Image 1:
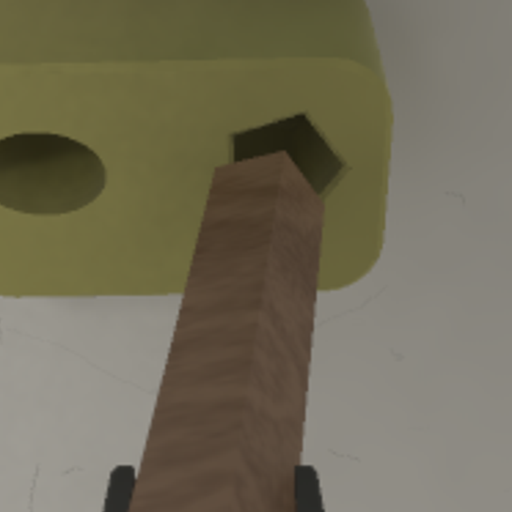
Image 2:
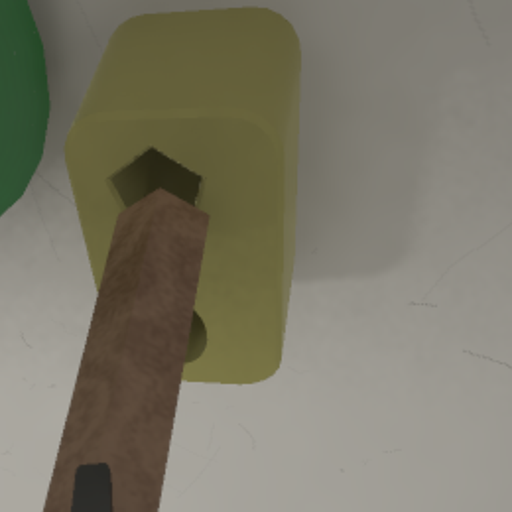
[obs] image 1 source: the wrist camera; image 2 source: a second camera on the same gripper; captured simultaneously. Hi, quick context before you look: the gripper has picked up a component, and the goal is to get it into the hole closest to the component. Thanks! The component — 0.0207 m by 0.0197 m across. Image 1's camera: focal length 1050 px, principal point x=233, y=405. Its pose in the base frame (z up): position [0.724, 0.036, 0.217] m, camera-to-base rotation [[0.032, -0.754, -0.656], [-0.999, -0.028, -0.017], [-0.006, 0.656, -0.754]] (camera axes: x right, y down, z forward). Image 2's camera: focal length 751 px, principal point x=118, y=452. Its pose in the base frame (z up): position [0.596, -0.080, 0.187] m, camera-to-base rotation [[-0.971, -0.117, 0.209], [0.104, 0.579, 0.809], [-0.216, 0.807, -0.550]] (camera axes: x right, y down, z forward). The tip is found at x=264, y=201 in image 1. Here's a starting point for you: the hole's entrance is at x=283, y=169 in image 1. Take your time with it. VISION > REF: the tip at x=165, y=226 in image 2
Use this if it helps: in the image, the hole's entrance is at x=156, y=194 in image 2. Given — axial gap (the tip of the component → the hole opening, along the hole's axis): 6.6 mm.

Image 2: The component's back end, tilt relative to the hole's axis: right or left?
Right

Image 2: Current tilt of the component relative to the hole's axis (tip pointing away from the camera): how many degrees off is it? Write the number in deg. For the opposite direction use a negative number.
-5

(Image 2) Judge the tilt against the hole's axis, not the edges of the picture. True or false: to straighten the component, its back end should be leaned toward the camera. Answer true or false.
true

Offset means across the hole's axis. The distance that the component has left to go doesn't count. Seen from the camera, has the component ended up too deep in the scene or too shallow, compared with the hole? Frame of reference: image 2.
Too deep
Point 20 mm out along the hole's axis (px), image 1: x=286, y=227
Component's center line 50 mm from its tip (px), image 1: x=233, y=380
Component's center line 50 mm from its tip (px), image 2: x=125, y=411
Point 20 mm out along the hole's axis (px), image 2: x=139, y=252
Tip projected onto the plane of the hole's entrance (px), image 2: x=170, y=207
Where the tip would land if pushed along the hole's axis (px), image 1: x=263, y=183
